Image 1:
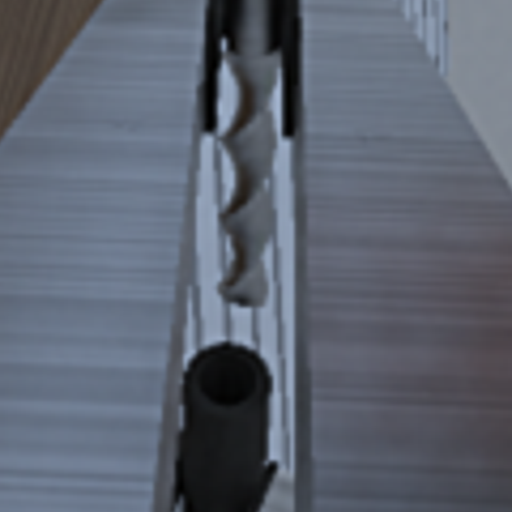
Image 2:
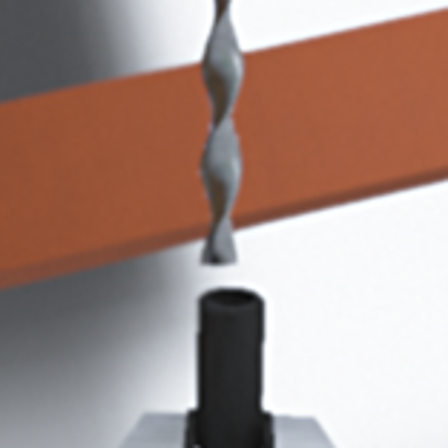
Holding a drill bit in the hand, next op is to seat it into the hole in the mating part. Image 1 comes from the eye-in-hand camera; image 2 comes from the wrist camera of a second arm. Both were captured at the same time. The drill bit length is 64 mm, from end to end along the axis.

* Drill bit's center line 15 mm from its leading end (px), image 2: [220, 124]
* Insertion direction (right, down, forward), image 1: [-0.02, 0.68, 0.73]
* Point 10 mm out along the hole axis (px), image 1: [229, 315]
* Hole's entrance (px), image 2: [231, 297]

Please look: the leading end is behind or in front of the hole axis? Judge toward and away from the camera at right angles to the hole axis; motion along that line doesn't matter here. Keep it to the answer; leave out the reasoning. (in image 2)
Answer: Behind

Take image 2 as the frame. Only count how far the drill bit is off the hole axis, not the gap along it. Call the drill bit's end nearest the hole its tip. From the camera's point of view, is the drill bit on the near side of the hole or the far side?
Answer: The far side.
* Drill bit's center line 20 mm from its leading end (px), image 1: [247, 158]
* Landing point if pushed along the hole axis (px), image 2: [218, 271]
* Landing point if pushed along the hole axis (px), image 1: [241, 301]
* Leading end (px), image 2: [218, 263]
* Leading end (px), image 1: [241, 296]
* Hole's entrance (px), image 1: [227, 380]

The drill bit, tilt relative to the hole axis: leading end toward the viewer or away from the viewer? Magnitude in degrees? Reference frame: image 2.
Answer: 0°
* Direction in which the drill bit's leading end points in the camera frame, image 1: [-0.02, 0.68, 0.73]
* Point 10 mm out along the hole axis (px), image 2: [233, 203]
